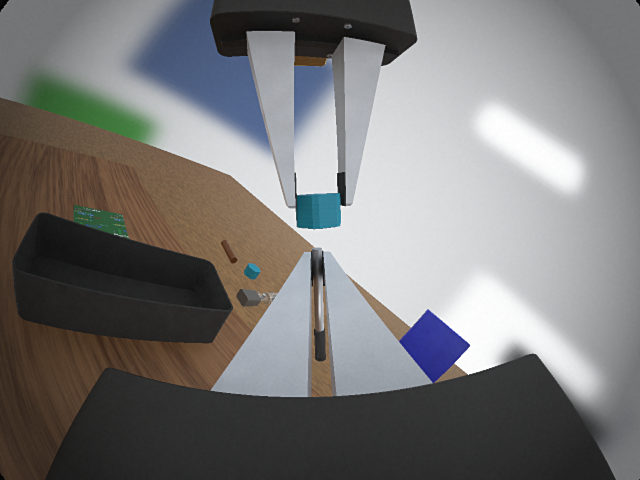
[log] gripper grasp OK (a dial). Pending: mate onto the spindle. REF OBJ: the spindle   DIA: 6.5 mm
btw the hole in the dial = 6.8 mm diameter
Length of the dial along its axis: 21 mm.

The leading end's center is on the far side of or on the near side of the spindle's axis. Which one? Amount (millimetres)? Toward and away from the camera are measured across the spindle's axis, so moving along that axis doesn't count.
Hard to tell from this view: probably between 2 mm to the far side and 13 mm to the far side. A closer look or another angle would help.
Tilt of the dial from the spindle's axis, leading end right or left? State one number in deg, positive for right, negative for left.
+1
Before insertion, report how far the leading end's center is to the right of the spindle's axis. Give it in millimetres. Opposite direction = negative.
+2
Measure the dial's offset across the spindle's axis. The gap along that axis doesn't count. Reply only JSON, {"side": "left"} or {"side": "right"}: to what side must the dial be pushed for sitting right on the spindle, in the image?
{"side": "left"}
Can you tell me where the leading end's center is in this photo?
[319, 225]
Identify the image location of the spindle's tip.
[317, 248]
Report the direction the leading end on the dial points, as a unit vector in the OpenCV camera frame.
[0.04, 0.97, 0.23]
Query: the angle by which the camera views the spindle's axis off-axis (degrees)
76
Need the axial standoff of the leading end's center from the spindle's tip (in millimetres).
15
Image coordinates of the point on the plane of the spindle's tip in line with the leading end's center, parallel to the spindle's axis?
[320, 246]
